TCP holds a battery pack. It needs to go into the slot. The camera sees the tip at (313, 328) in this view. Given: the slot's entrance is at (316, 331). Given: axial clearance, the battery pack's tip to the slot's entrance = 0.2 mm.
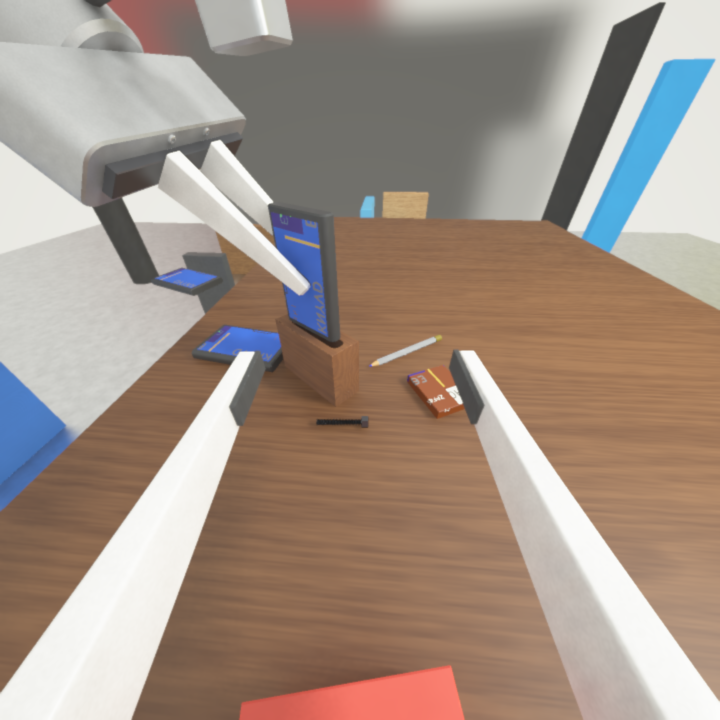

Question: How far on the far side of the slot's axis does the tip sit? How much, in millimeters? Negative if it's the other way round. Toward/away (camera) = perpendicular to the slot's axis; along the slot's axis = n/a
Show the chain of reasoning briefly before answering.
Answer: Tip at (313, 328), slot at (316, 331)
Gap along the axis ≈ 0.2 mm
Pushed straight in, it lands at (313, 328)
Its miss has a component of 3.6 px farther from the camera
Scale that way ≈ 0.58 px/mm
Offset = 3.6 / 0.58 = 6.2 mm
Answer: 6.2
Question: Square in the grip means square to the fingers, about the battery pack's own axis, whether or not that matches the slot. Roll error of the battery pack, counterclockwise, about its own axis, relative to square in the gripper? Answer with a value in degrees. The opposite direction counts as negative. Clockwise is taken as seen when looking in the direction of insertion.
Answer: -27
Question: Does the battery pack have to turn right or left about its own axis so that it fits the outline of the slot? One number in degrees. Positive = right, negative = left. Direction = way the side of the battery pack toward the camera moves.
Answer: -4
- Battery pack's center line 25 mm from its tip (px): (310, 303)
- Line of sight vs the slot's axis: 58°
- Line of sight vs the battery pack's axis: 58°
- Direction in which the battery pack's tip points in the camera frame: [0.00, 0.78, 0.63]
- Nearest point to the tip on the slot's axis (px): (316, 331)
